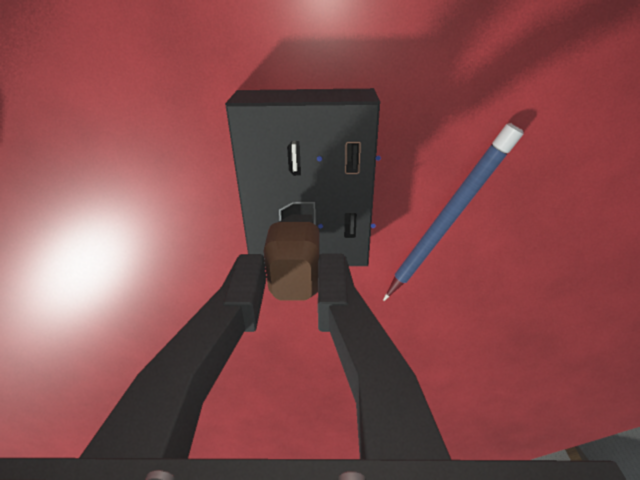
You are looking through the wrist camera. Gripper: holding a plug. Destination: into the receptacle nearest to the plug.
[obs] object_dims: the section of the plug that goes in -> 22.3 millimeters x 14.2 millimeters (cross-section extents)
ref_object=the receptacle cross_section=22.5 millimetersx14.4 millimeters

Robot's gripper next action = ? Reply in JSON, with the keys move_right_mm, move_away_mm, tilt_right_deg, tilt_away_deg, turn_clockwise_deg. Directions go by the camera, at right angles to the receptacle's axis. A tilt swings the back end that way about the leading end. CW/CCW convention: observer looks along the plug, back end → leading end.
{"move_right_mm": 0.1, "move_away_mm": 0.0, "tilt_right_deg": 0, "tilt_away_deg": 0, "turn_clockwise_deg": 0}
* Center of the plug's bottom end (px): [296, 237]
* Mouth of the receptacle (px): [297, 226]
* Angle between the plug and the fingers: 0 degrees
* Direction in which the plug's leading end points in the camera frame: [0.01, -0.56, 0.83]
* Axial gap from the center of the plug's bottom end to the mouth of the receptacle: 9.1 mm
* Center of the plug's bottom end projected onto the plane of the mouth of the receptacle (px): [297, 226]
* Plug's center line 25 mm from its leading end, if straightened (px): [291, 275]
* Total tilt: 0 degrees
